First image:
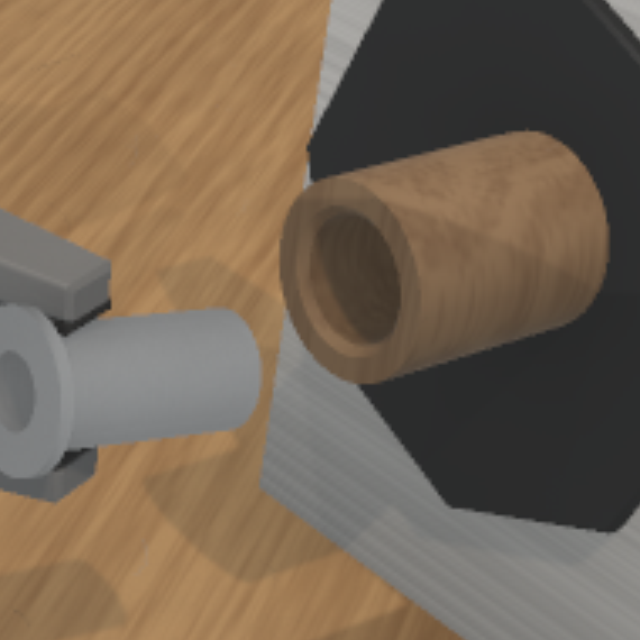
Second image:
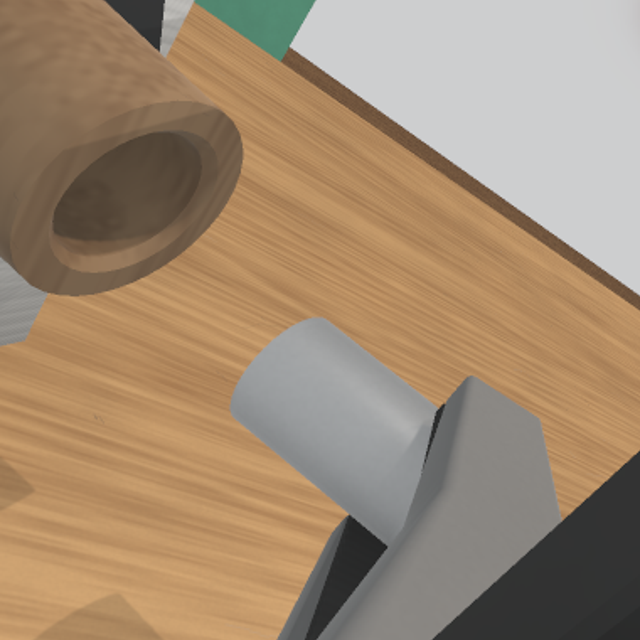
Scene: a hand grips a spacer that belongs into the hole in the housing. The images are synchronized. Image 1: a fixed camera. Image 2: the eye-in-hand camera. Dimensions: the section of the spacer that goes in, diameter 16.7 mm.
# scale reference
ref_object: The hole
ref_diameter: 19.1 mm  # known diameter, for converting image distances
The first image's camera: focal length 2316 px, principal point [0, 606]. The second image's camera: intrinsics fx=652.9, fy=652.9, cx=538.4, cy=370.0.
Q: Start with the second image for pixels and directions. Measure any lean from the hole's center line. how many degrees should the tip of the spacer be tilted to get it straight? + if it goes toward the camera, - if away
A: +7°
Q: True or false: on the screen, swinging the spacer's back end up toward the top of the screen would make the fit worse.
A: True
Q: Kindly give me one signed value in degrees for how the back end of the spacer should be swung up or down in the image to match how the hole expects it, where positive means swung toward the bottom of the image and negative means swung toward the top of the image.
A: +4°
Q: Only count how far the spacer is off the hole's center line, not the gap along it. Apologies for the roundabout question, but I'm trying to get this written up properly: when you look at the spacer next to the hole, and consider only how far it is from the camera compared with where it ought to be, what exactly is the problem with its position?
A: It's too far from the camera
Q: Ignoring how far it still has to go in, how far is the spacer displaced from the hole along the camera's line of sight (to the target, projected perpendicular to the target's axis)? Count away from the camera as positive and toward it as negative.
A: +6.3 mm
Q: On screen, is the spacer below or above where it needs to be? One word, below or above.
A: below
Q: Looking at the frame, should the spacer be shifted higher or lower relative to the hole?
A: Higher
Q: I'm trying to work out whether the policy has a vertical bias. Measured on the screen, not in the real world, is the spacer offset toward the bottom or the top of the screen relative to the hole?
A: Bottom
